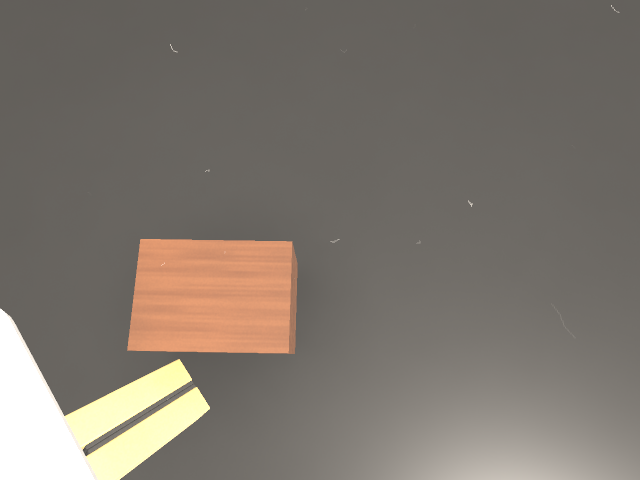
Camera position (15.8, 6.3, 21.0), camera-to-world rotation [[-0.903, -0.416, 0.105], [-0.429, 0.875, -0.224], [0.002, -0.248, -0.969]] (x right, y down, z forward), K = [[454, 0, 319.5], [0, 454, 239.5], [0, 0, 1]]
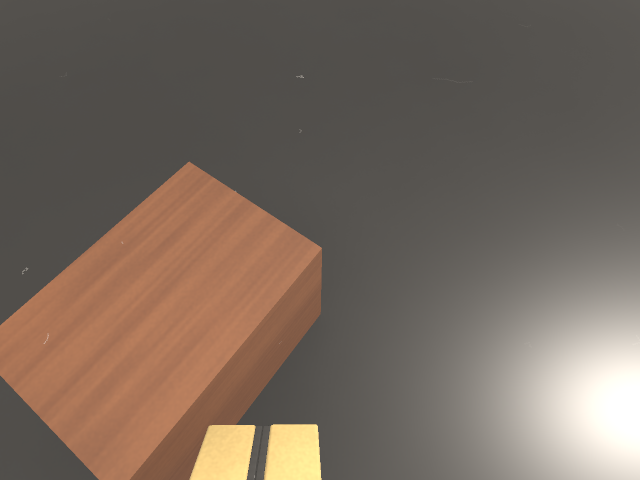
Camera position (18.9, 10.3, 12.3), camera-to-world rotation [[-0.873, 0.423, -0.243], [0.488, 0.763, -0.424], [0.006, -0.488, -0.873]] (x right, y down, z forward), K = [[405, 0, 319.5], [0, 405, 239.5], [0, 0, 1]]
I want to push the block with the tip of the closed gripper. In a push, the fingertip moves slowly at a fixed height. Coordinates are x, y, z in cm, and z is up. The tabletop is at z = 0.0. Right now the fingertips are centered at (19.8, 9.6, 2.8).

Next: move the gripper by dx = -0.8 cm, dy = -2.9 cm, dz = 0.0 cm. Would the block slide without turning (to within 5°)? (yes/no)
no

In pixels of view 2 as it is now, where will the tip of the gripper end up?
(244, 319)

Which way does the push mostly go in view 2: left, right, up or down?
up

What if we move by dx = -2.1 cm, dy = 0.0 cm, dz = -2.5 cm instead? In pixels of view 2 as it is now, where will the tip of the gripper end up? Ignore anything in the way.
(346, 415)
